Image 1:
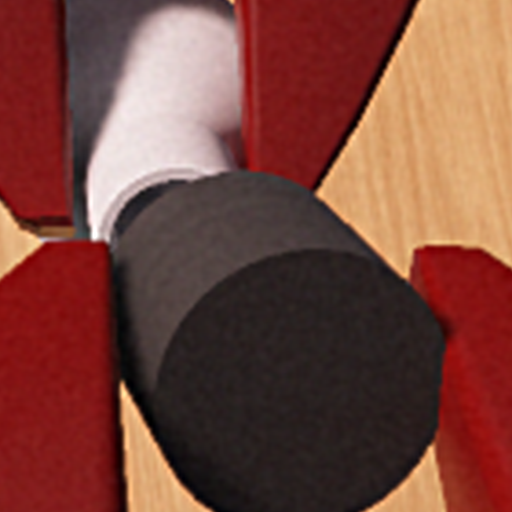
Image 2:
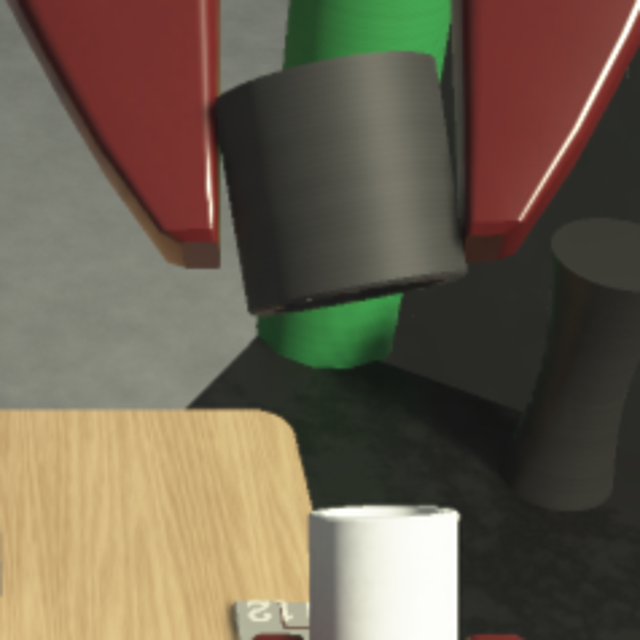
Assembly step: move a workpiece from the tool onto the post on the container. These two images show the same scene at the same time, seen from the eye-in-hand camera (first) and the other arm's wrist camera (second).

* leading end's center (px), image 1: (230, 299)
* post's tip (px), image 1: (177, 245)
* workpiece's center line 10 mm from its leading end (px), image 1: (274, 356)
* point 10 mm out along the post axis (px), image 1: (189, 292)
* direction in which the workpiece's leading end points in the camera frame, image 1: [-0.17, -0.29, 0.94]
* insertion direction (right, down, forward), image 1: [-0.02, -0.29, 0.96]
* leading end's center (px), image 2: (357, 296)
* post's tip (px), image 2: (382, 511)
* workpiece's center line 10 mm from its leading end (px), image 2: (335, 162)
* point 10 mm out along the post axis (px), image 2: (382, 383)
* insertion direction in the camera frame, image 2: [0.02, 0.99, 0.16]
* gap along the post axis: 16.6 mm
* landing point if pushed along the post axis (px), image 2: (358, 514)
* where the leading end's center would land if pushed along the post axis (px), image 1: (206, 221)
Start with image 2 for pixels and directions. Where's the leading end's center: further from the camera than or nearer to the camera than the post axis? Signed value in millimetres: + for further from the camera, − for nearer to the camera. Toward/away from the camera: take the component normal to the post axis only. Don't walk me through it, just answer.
-1.9
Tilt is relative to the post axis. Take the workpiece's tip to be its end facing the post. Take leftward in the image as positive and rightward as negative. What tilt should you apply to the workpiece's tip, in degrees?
8.9°
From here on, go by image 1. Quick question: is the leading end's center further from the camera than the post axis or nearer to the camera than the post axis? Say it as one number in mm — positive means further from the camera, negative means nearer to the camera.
-1.2
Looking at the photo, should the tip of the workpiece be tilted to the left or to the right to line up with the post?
To the right.
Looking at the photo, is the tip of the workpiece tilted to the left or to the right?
To the left.
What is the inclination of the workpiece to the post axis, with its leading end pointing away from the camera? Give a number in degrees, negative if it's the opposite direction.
-2.7
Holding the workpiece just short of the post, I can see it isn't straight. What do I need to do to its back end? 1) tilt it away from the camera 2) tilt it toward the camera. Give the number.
2
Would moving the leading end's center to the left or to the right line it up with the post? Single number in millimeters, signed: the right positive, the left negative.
-2.4
